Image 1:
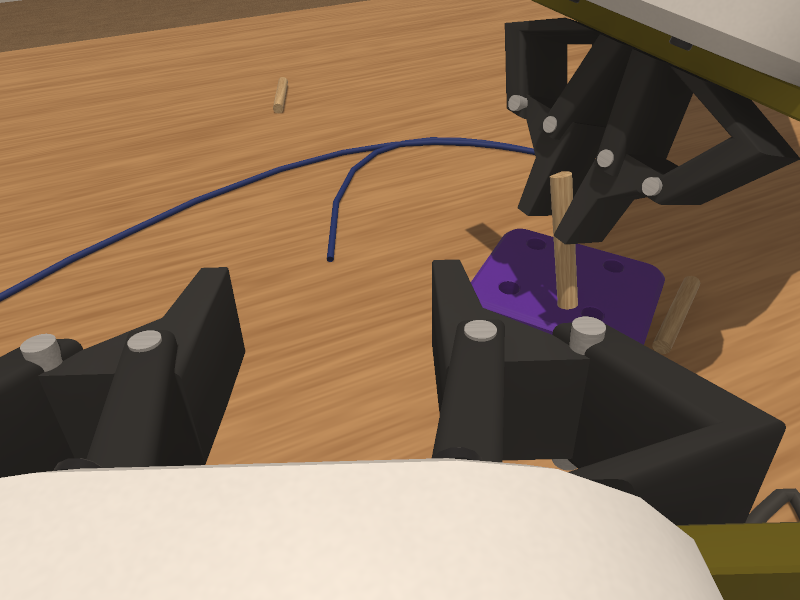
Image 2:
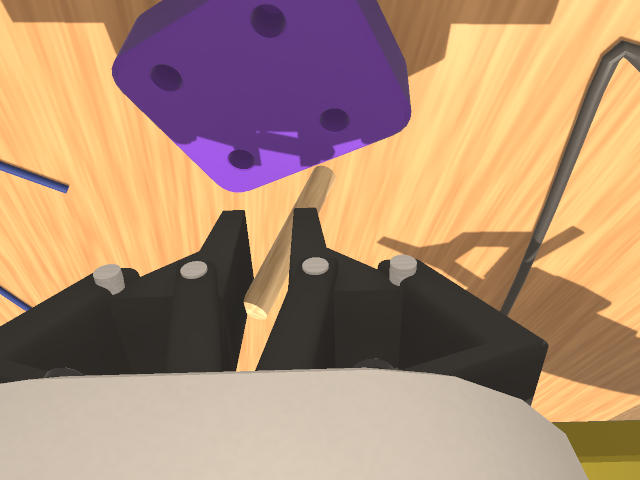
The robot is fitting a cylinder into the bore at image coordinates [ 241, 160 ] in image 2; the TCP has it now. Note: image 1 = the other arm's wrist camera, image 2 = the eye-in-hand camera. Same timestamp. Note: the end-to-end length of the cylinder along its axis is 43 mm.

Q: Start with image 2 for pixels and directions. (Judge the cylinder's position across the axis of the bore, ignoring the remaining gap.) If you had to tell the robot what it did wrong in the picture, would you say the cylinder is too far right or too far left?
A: I'd say it's too far right.

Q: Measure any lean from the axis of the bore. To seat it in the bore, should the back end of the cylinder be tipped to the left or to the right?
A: right

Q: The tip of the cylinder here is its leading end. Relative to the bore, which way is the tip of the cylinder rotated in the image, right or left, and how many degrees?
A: Right, 18 degrees

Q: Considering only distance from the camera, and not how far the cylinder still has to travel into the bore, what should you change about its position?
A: Move it farther from the camera

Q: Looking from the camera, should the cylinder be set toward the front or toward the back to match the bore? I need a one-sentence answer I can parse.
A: It should be set toward the back.

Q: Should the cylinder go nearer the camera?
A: No

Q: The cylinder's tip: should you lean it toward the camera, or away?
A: away

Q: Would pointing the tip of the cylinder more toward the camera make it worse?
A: Yes
